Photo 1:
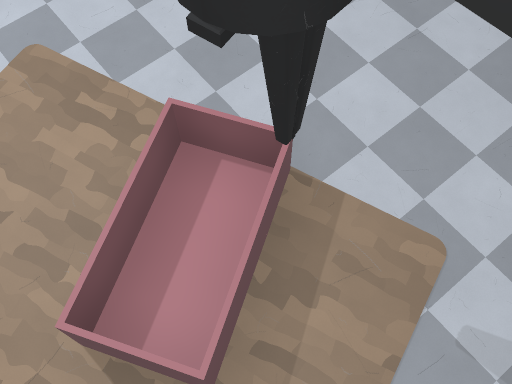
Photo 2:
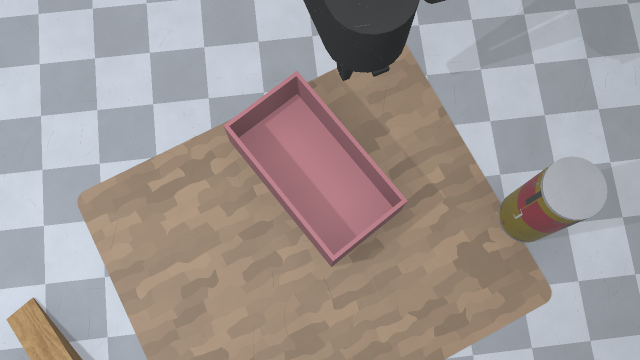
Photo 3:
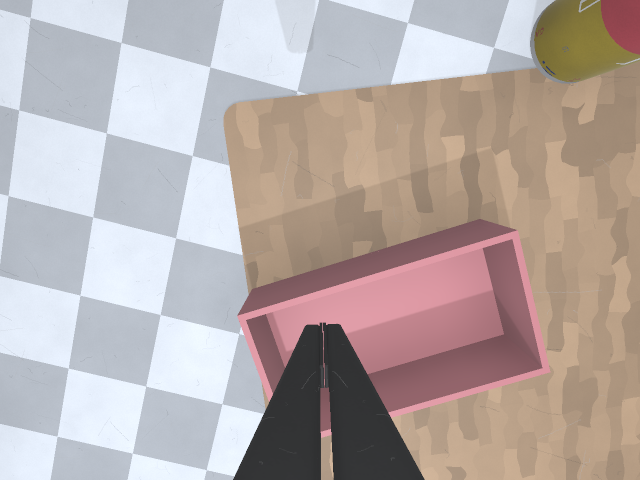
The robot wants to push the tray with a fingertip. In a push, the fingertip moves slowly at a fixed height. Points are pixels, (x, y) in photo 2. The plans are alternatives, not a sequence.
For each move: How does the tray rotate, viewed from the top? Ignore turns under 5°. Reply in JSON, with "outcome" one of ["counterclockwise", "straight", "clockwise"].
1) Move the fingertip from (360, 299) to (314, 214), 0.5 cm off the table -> {"outcome": "clockwise"}
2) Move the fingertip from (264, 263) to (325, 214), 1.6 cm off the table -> {"outcome": "counterclockwise"}
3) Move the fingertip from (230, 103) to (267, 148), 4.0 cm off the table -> {"outcome": "counterclockwise"}
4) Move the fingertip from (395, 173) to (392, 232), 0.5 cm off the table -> {"outcome": "clockwise"}
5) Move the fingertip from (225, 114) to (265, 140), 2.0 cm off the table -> {"outcome": "straight"}
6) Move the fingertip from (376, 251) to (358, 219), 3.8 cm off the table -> {"outcome": "straight"}
